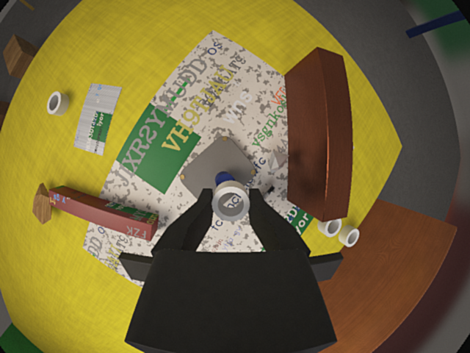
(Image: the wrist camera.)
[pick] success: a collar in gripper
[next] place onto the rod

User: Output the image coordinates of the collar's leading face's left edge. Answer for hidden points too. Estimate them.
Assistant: (213, 196)

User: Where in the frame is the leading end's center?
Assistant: (230, 196)

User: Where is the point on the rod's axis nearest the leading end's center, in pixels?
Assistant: (226, 184)

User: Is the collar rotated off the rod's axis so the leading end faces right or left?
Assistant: Right

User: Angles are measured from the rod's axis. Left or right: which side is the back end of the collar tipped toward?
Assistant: Left

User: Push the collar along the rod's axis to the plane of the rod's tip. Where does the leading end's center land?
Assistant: (229, 195)

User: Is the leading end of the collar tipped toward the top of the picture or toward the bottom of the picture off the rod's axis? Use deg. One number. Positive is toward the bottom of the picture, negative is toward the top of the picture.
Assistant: -6

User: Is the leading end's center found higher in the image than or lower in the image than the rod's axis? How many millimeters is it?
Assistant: Lower, 11 mm

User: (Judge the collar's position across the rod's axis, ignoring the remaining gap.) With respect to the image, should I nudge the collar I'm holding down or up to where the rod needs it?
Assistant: up

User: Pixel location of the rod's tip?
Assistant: (225, 183)

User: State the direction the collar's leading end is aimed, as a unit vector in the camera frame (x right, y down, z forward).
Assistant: [0.00, -0.26, 0.97]
